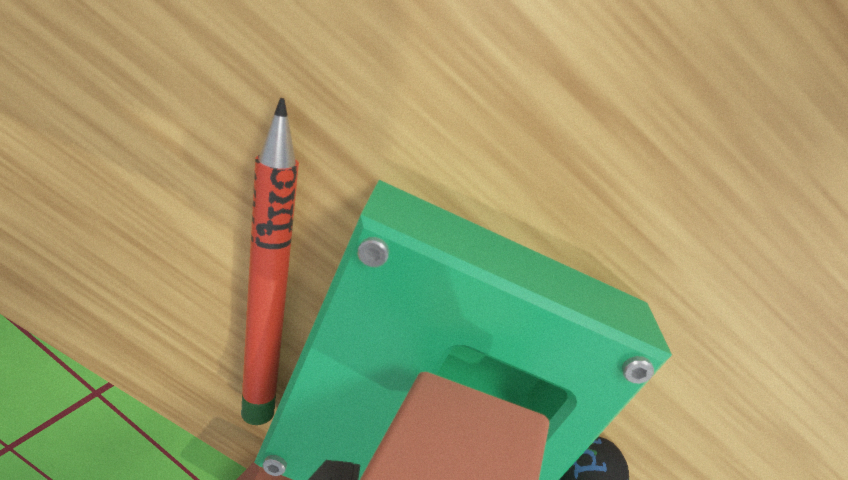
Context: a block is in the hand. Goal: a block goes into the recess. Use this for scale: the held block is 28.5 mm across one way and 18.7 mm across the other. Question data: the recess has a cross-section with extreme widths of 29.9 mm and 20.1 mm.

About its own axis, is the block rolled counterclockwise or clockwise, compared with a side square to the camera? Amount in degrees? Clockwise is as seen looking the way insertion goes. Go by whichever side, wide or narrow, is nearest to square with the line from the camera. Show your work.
Across its leading end, its midline runs from (412, 400) to (539, 449)
Square to the camera, that would run from (413, 398) to (538, 452)
So it's rolled about 3° counterclockwise
Answer: 3° counterclockwise

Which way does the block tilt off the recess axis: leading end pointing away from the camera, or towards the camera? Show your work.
Leading end at (474, 424)
10 mm back along its center line: (461, 459)
If it were straight, that would be at (473, 462)
The difference has a component of 1.6 px towards the camera
At about 3.53 px/mm, that's 1.6 / 3.53 = 0.5 mm
Its tail end leans asin(0.5 / 10) = 3° that way, so its leading end points away from the camera
Answer: away

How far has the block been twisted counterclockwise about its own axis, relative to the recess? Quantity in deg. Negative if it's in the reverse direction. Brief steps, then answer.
Across its leading end, its midline runs from (412, 400) to (539, 449)
Matched to the recess, that would run from (417, 388) to (532, 460)
So it's rolled about 15° counterclockwise
Answer: 15

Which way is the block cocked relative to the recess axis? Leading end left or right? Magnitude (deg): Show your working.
Leading end at (474, 424)
10 mm back along its center line: (461, 459)
If it were straight, that would be at (473, 462)
The difference has a component of 11.5 px left
At about 5.08 px/mm, that's 11.5 / 5.08 = 2.3 mm
Its tail end leans asin(2.3 / 10) = 13° that way, so its leading end points right
Answer: 13° right

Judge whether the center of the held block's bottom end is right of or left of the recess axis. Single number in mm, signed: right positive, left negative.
-4.3

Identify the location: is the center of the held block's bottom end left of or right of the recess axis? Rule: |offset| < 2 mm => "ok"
left

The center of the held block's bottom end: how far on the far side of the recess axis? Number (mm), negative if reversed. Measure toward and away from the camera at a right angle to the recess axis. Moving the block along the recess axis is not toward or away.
-3.7

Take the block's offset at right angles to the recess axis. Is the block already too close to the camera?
Yes

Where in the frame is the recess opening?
(494, 402)

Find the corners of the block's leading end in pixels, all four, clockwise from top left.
(419, 368), (551, 417), (528, 479), (407, 430)

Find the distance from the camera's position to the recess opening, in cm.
13.0 cm

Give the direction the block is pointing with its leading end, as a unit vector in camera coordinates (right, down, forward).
[0.34, -0.41, 0.85]

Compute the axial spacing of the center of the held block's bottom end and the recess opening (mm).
10.7

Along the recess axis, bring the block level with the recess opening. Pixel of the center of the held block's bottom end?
(475, 389)

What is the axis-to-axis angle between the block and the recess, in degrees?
13
